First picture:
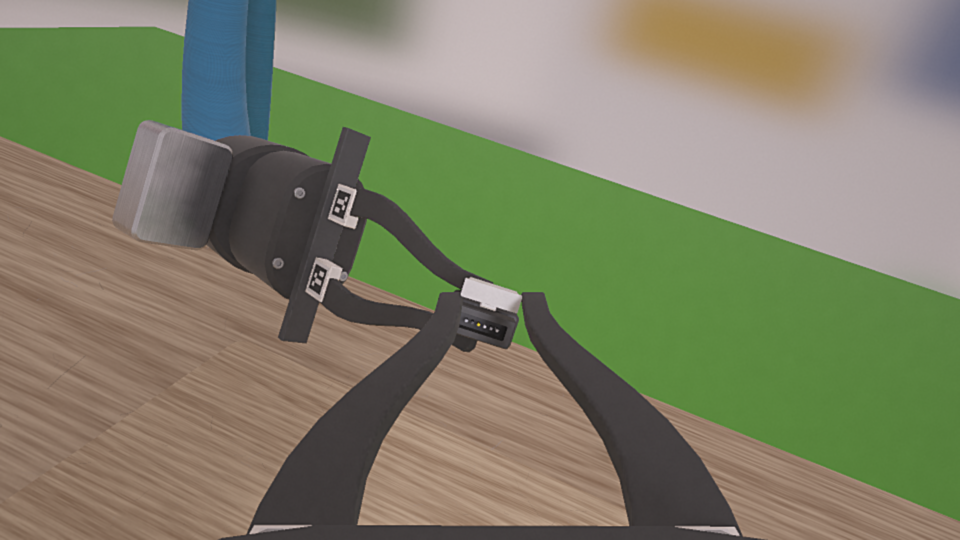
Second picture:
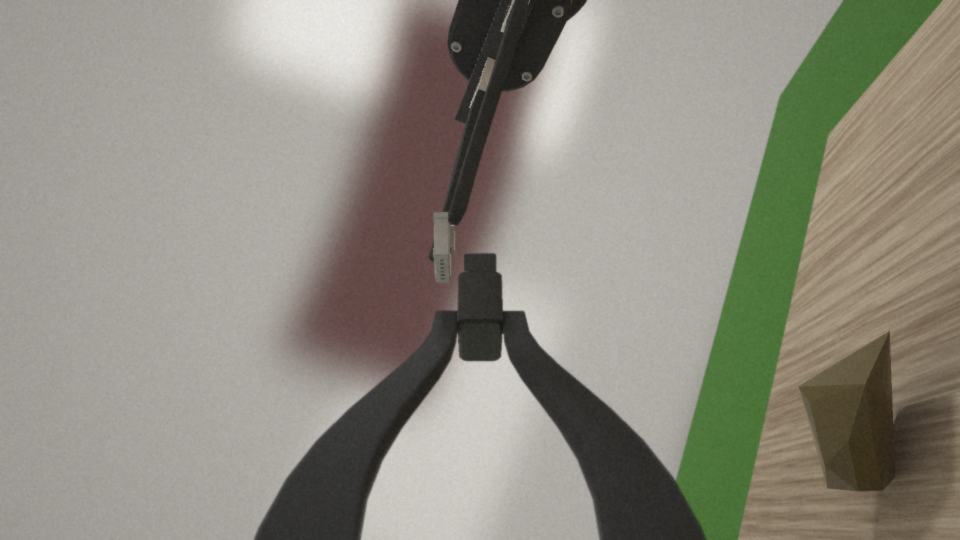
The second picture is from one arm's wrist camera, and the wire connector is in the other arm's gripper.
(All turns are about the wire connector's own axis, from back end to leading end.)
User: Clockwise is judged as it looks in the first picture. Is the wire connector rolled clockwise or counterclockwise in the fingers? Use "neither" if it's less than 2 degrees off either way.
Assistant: clockwise
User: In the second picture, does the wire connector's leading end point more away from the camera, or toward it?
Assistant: toward
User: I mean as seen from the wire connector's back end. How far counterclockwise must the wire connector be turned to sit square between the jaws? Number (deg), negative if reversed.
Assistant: 17.8
